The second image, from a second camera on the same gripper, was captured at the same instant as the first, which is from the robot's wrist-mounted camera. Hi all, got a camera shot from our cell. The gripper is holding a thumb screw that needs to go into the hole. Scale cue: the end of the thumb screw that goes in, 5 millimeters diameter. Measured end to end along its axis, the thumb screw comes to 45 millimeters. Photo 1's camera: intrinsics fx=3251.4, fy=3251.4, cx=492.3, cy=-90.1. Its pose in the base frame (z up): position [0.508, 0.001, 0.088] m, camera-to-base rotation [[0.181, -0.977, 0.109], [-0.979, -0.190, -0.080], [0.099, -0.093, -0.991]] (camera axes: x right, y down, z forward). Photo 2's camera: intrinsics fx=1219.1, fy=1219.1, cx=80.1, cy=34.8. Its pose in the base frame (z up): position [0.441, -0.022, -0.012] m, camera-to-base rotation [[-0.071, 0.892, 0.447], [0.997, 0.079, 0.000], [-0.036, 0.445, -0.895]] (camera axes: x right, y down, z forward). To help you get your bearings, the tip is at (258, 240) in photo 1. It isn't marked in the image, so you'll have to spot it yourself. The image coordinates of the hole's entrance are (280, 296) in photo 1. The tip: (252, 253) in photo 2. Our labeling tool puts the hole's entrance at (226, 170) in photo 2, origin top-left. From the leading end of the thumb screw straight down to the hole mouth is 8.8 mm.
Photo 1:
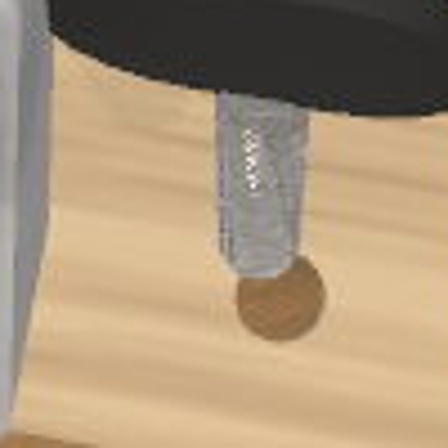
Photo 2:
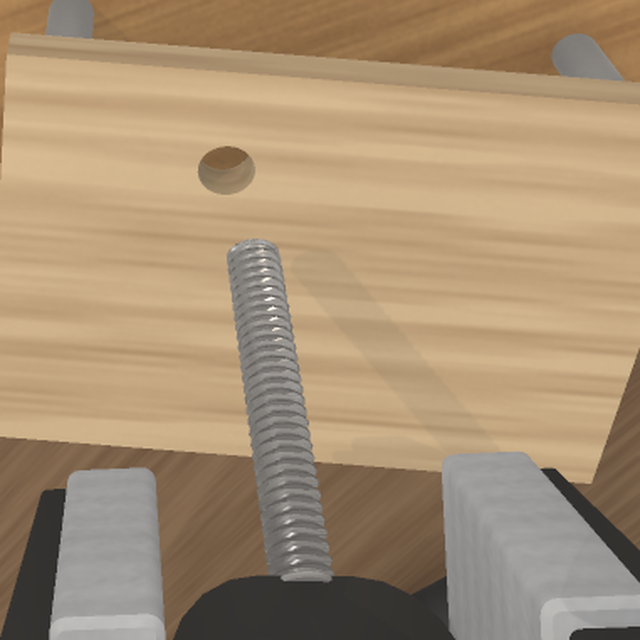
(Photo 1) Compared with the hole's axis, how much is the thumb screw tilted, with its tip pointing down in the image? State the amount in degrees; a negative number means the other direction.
+16.6
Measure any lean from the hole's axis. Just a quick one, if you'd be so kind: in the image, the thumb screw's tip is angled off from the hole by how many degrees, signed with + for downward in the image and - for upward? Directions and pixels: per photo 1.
+16.6°
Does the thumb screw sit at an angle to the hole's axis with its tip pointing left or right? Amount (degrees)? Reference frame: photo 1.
1.2° right
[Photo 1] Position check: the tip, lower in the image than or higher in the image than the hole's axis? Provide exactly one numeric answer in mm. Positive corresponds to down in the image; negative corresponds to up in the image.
-4
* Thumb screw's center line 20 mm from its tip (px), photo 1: (261, 135)
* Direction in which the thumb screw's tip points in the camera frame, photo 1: [-0.07, 0.37, 0.93]
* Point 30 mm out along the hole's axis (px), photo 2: (254, 388)
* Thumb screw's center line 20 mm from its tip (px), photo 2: (283, 456)
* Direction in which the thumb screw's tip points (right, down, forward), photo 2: [-0.02, -0.68, 0.73]
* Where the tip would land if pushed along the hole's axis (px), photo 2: (244, 199)
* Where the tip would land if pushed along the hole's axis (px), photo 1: (254, 239)
